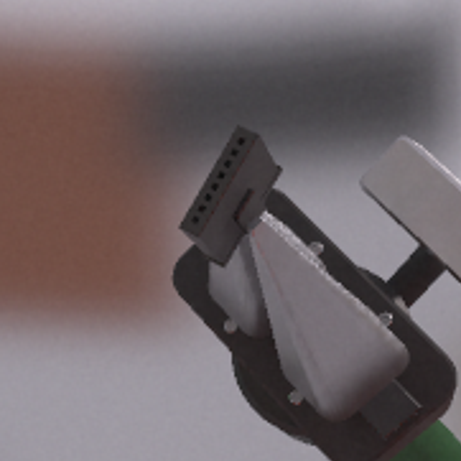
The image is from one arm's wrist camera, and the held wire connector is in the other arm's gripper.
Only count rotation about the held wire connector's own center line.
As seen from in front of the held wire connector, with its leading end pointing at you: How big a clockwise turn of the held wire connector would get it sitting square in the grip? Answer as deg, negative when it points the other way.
17

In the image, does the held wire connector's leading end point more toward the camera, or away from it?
Toward

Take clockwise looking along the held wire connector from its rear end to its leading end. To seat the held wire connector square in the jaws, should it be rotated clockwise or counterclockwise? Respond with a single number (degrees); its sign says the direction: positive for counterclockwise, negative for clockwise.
17

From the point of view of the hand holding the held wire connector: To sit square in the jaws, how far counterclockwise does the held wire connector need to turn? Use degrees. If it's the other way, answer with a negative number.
17
